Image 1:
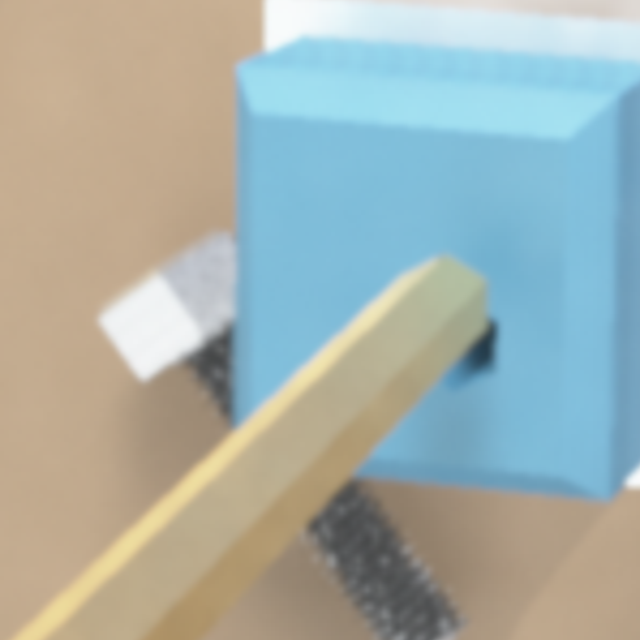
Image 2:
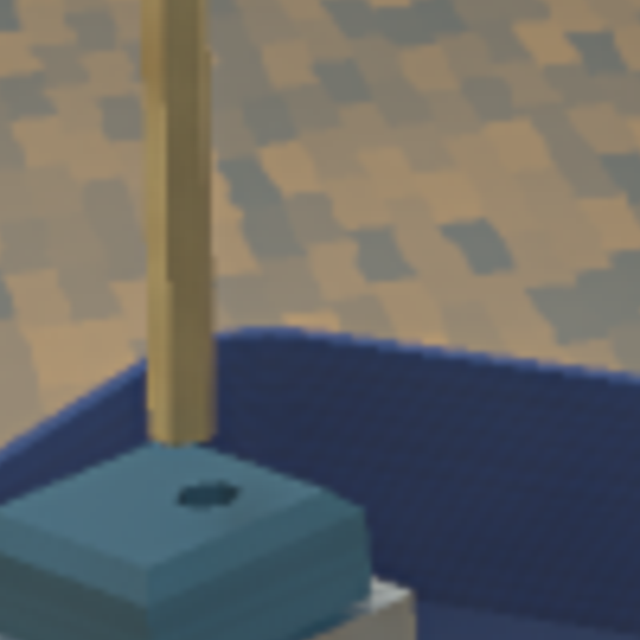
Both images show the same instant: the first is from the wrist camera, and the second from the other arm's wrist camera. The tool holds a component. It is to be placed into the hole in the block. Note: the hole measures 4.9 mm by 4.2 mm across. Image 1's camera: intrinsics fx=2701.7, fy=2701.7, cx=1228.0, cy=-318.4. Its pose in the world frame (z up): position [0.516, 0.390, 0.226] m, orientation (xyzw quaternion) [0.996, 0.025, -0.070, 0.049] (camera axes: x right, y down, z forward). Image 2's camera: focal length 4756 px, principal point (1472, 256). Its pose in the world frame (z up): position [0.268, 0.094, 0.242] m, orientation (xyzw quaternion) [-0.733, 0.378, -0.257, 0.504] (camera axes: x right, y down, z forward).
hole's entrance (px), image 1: (454, 343)
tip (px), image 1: (446, 299)
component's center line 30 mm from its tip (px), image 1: (176, 573)
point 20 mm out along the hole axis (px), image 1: (245, 507)
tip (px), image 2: (182, 438)
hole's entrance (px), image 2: (207, 495)
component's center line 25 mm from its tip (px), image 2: (176, 94)
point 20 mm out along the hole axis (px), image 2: (178, 228)
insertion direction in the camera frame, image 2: [0.00, 0.93, 0.36]
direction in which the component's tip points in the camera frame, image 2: [-0.06, 0.96, 0.27]
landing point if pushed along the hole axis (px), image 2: (187, 479)
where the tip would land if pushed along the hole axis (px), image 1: (475, 278)

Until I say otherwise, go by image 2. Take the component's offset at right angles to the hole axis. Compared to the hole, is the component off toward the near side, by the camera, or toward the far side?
Toward the far side, 3 mm.

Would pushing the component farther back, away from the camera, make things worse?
Yes

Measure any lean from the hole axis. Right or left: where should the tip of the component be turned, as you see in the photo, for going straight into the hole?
right

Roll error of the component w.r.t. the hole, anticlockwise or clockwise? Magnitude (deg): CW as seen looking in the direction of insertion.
0°

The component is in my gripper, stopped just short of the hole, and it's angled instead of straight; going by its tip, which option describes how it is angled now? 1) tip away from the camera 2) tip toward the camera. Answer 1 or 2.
2

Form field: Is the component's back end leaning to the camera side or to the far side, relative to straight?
The back end leans 4° to the far side.

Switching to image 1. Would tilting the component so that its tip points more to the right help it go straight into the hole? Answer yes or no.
yes
